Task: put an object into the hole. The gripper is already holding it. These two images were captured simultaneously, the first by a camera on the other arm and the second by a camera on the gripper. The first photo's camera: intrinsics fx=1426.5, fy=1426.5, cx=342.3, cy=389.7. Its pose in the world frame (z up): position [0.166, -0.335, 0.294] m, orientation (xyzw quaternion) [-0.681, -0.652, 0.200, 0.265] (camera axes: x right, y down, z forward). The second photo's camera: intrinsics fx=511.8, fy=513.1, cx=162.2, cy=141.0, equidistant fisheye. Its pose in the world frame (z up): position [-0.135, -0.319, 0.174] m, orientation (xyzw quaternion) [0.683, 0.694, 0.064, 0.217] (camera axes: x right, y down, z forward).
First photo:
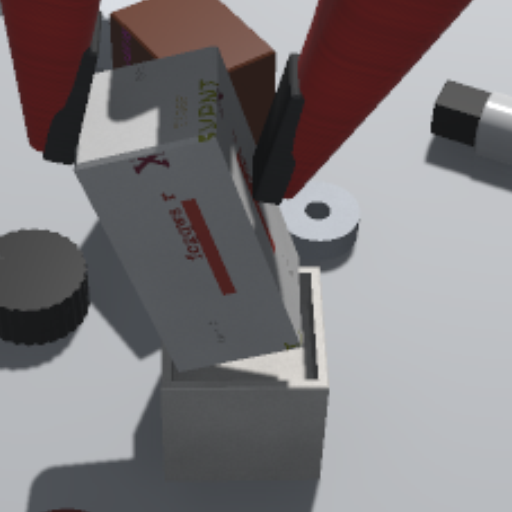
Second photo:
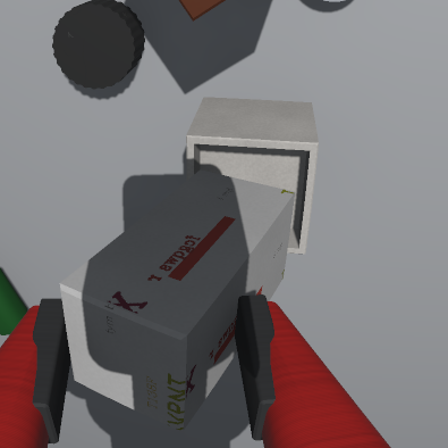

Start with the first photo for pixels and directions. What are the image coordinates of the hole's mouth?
(243, 325)
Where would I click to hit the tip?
(240, 315)
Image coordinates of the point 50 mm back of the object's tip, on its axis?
(169, 156)
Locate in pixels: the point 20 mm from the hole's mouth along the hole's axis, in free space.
(245, 267)
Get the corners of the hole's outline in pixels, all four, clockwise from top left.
(172, 272), (310, 272), (318, 379), (171, 381)
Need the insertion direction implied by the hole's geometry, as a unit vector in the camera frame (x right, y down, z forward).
[-0.07, 0.62, 0.78]
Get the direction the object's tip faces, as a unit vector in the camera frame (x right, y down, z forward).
[0.24, 0.61, 0.75]
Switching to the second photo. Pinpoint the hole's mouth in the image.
(249, 198)
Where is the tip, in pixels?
(243, 223)
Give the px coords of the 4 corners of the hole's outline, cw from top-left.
(194, 143), (310, 150), (299, 248), (194, 240)
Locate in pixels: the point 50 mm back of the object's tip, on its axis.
(156, 324)
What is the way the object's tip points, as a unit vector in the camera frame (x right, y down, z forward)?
[0.51, -0.32, 0.80]
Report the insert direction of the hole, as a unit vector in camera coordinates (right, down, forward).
[0.21, -0.39, 0.90]
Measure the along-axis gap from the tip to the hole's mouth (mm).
8.0 mm
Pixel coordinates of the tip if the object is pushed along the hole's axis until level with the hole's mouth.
(245, 209)
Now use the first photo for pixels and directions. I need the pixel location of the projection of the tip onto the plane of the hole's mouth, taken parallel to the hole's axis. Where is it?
(240, 337)
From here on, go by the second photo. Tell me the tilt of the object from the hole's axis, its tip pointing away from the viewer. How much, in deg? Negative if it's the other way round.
0.5
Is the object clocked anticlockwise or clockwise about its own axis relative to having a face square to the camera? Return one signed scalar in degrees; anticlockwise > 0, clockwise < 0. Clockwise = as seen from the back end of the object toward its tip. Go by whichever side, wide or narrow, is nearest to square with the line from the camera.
29.7
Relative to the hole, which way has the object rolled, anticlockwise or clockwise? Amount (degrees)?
clockwise, 1.1°
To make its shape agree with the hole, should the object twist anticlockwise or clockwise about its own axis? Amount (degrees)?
anticlockwise, 1.1°
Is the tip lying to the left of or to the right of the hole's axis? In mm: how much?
left, 0.6 mm
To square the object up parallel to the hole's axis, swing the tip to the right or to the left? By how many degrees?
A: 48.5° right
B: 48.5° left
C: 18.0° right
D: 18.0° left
D
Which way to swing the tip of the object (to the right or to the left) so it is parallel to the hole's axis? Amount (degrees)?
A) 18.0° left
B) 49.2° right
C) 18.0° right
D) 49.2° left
A
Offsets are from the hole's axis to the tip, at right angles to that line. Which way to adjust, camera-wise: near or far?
Near.
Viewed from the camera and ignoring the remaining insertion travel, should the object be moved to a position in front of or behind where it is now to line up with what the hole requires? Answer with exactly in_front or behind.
in_front
